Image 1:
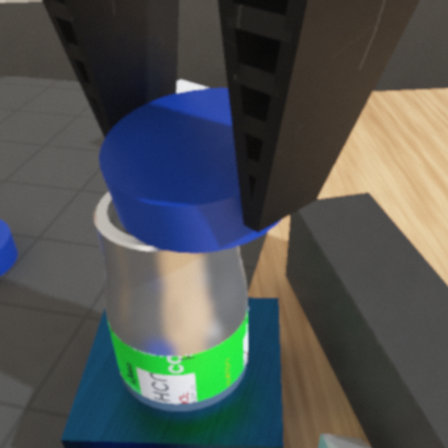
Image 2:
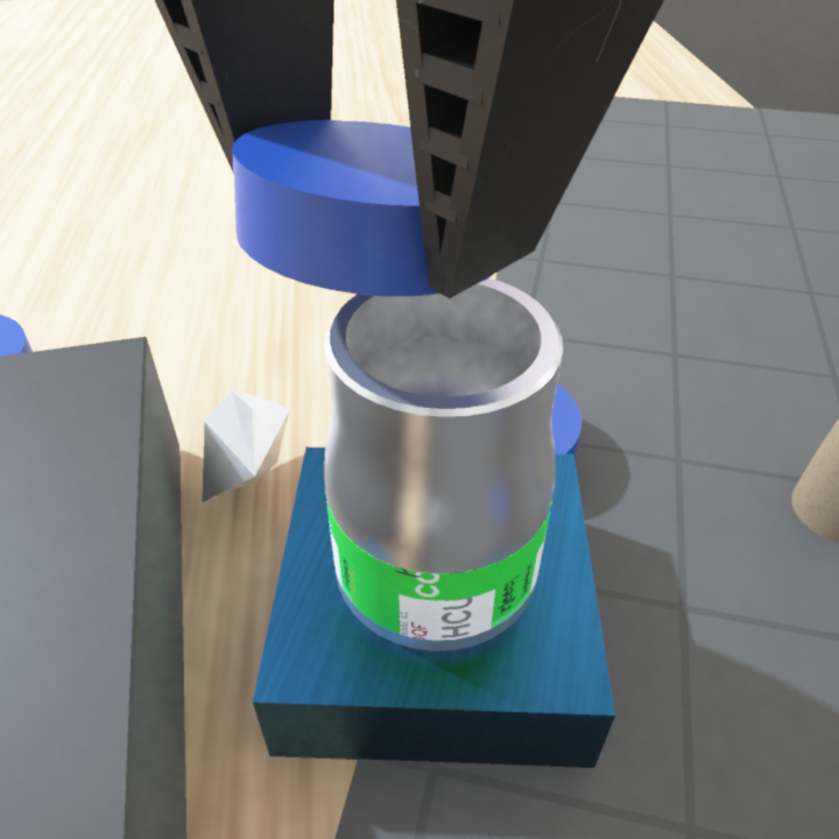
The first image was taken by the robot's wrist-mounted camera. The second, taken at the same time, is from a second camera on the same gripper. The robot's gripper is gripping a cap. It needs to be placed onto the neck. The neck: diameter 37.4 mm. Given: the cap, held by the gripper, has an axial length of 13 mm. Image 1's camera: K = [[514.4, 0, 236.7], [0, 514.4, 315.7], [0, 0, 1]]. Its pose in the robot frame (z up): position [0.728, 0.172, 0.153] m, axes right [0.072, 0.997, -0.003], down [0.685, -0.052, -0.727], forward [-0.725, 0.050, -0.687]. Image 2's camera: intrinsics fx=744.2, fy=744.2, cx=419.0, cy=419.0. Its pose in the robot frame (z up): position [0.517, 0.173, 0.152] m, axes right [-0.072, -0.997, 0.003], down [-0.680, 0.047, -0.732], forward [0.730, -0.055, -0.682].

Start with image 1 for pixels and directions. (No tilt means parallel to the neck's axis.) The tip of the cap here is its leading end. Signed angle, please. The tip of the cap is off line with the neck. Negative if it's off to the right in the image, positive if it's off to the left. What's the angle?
-7°
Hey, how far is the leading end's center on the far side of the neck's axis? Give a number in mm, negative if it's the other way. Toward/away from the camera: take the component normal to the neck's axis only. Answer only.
-11.4
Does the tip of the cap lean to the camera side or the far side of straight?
It leans to the far side, by 8°.
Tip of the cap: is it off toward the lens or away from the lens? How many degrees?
Away from the lens, 8°
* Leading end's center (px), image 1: [206, 188]
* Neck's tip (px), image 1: [167, 206]
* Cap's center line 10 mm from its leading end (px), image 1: [199, 151]
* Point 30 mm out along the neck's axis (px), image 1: [153, 85]
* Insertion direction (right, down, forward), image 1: [0.00, 0.73, 0.69]
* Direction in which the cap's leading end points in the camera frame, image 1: [0.10, 0.61, 0.78]
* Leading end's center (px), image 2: [373, 238]
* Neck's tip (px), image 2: [443, 332]
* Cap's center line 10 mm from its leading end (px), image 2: [377, 174]
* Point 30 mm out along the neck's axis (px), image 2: [449, 144]
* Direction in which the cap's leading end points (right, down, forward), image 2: [-0.10, 0.82, 0.56]
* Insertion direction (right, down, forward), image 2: [0.00, 0.73, 0.68]
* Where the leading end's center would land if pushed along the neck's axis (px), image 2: [375, 295]
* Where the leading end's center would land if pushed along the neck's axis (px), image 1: [208, 228]
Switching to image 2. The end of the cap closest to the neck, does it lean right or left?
It leans left.
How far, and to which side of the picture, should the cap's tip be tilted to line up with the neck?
6° to the right
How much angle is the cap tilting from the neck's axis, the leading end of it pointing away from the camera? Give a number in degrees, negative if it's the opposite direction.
-8
